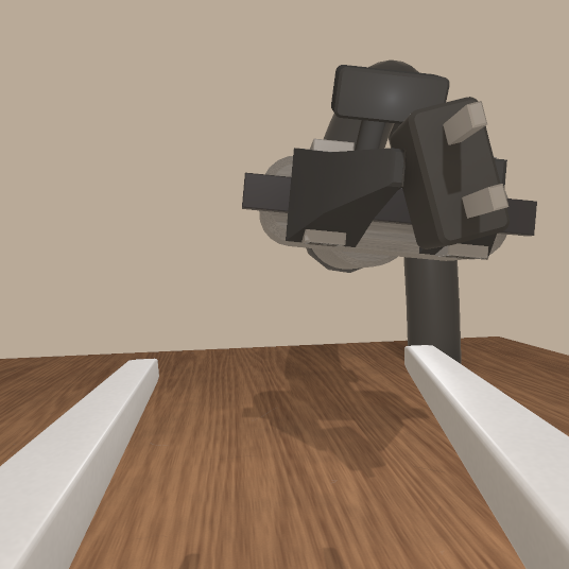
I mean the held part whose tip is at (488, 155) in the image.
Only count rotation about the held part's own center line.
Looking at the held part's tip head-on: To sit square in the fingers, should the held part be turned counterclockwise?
no
